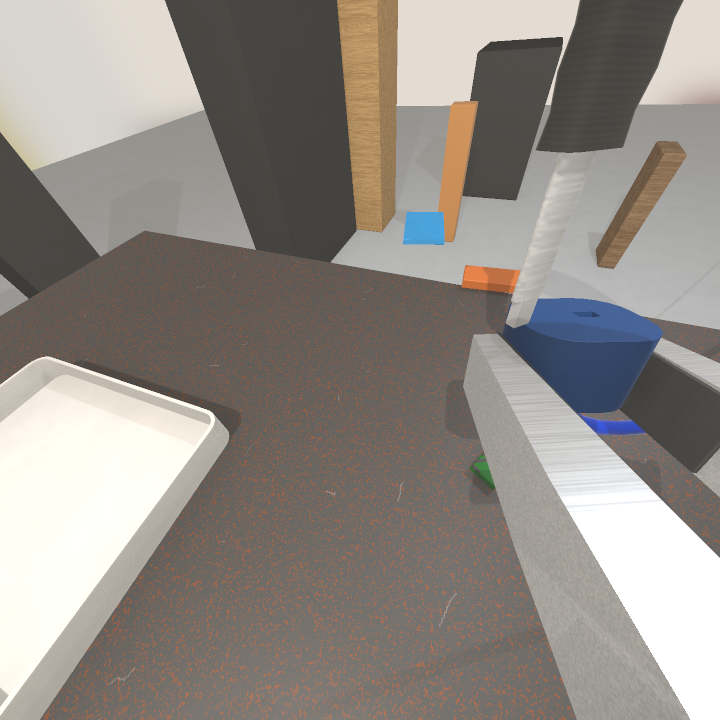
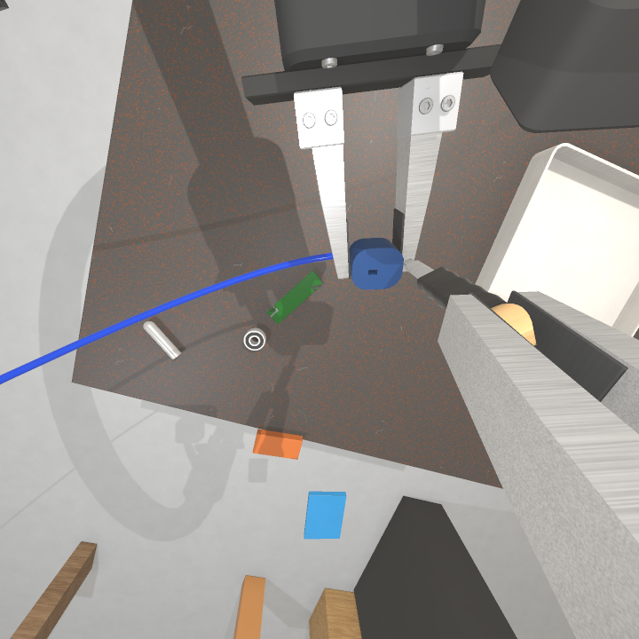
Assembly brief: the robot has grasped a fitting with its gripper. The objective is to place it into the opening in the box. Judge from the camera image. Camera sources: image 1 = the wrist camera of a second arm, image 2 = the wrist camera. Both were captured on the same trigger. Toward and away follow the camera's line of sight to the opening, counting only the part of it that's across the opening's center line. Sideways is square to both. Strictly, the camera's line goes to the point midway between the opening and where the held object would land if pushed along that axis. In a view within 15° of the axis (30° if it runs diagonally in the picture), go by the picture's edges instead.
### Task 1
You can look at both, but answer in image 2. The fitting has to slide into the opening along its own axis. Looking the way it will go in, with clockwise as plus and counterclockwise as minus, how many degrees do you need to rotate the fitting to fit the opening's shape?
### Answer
+26°
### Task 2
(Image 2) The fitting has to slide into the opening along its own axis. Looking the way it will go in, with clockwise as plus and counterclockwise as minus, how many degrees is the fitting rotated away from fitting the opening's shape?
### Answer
-26°
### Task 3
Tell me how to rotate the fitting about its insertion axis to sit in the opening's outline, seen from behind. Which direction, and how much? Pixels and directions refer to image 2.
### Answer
Clockwise, 26 degrees
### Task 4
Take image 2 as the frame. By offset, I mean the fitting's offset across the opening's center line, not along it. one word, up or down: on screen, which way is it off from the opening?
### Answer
up
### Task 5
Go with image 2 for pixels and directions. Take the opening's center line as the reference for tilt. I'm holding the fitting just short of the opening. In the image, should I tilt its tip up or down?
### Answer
Up
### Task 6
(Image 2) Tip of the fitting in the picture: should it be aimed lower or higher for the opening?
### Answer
higher
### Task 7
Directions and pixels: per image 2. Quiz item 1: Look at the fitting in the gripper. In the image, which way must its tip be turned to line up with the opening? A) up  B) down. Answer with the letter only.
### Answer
A
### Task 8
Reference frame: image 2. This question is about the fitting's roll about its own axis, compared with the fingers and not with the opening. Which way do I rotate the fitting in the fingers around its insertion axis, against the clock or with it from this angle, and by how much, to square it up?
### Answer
With the clock, 26°
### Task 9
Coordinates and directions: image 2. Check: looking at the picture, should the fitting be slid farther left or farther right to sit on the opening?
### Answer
Farther left
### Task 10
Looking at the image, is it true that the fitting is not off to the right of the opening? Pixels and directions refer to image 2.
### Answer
No
